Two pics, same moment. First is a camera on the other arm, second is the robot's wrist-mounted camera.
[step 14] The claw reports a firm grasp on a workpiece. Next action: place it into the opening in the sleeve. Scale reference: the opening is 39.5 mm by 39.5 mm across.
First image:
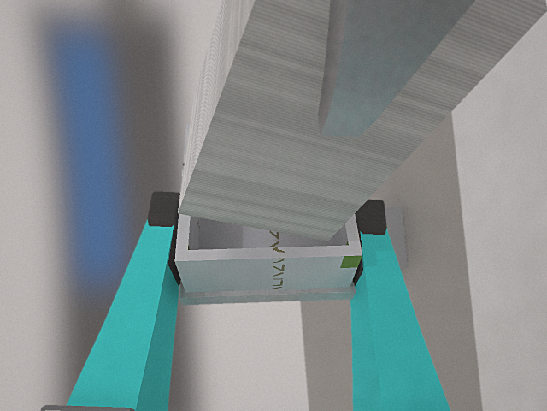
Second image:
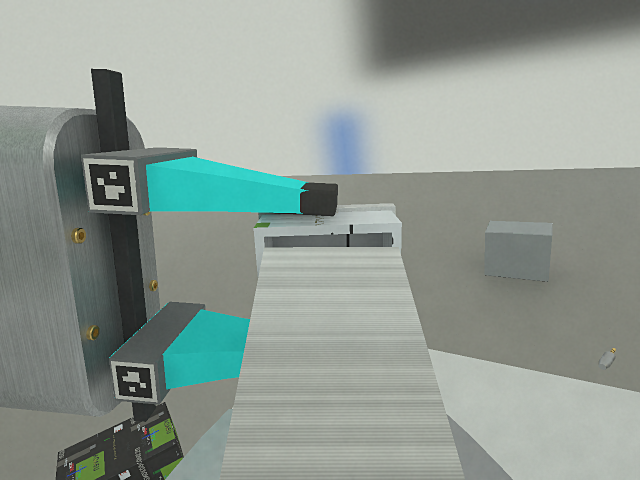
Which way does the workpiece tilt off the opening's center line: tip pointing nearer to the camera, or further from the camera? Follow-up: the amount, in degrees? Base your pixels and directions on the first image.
0°
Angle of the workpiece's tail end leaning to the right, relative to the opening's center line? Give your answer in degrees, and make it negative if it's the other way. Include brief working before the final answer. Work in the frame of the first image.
Tip at [256, 168]
30 mm back along its center line: [303, 82]
If it were straight, that would be at [255, 75]
The difference has a component of 48.5 px to the right
At about 4.88 px/mm, that's 48.5 / 4.88 = 9.9 mm
Its tail end leans asin(9.9 / 30) = 19° that way, so its tip points to the left
So: 19
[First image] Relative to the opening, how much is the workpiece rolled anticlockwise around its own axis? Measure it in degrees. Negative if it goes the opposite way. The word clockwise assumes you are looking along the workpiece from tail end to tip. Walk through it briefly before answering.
Across its tip, its midline runs from [188, 153] to [318, 182]
Matched to the opening, that would run from [188, 155] to [317, 181]
So it's rolled about 2° clockwise
So: -2
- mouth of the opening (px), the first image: [265, 183]
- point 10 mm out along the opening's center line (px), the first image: [266, 159]
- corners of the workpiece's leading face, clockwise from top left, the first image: [195, 103], [313, 135], [322, 239], [181, 212]
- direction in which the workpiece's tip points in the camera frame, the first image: [-0.35, 0.53, 0.77]
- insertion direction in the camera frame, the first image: [-0.02, 0.56, 0.83]
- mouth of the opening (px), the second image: [329, 293]
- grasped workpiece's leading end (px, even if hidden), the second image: [330, 294]
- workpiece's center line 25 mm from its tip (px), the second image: [332, 363]
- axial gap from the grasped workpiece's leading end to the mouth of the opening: 6.1 mm
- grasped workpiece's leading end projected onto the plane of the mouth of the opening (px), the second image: [329, 286]
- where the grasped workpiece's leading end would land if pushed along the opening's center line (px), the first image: [256, 183]
